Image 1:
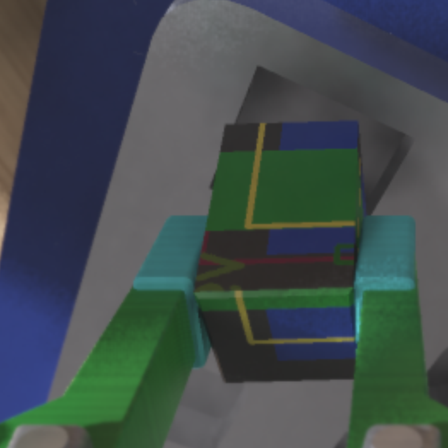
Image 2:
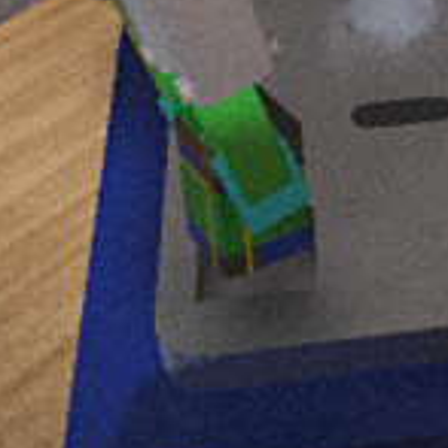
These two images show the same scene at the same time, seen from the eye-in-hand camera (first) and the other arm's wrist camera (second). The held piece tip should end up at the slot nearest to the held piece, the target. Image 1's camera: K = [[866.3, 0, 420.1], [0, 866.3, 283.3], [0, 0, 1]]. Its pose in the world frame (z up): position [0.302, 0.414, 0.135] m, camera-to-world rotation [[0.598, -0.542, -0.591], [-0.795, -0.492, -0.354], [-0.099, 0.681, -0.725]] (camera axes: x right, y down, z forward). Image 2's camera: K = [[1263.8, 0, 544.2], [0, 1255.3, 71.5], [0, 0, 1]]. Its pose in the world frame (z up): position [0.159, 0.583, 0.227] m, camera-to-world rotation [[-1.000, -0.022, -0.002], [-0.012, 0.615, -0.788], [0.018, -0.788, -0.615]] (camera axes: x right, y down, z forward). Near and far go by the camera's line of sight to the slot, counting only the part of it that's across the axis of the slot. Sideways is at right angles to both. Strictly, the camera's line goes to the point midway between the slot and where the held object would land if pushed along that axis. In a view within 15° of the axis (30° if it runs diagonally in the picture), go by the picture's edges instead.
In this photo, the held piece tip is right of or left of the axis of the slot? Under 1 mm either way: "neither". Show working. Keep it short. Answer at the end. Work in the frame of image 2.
Tip at (249, 244), slot at (256, 251)
Gap along the axis ≈ 3.6 mm
Pushed straight in, it lands at (251, 256)
Its miss has a component of 6.2 px left
Scale that way ≈ 4.71 px/mm
Offset = 6.2 / 4.71 = 1.3 mm
Answer: left
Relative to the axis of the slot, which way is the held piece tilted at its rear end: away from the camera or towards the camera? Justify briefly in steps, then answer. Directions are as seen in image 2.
If it were straight, the held piece would be seen about 45° from end-on
It's seen about 54° from end-on
Its rear end leans 54 - 45 = 9° away from the camera, so its tip points towards the camera
Answer: away
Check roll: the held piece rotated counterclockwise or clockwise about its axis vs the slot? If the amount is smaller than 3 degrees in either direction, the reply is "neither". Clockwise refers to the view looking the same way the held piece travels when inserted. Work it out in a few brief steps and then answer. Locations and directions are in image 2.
Across its tip, its midline runs from (209, 258) to (287, 230)
Matched to the slot, that would run from (206, 248) to (292, 241)
So it's rolled about 26° counterclockwise
Answer: counterclockwise
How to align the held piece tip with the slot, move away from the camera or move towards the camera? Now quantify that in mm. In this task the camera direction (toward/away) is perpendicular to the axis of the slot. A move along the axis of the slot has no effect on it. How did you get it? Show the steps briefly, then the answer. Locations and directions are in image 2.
Image 2: tip at (249, 244), slot at (256, 251)
Image 1: tip at (299, 169), slot at (308, 164)
Let g be the gap along the axis, d the offset away from image 2's camera, and s the offset to the right in image 2
s ≈ -1.3 mm
In image 2 it looks 1.8 mm out along the axis: 0.71 g + 0.71 d = 1.8
In image 1 it looks -1.0 mm across the axis (right is positive): 1.0 d + 0.01 s = -1.0
Solving: g = 3.5 mm, d = -1.0 mm
Answer: 1.0 mm away
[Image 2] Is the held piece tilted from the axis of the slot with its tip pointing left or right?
left
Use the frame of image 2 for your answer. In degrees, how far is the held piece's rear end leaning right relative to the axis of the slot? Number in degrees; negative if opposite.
+4
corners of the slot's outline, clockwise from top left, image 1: (257, 64), (416, 138), (351, 248), (208, 188)
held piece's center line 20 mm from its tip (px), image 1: (290, 266)
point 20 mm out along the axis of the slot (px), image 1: (281, 246)
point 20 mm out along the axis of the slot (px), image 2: (245, 185)
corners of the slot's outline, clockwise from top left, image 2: (198, 217), (313, 205), (318, 287), (194, 302)
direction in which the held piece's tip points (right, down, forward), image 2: [-0.03, 0.88, 0.48]
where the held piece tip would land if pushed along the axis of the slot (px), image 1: (304, 156)
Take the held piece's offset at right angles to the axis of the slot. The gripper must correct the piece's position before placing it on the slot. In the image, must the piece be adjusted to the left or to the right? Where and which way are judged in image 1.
To the right
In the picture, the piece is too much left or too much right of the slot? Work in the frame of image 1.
Too much left
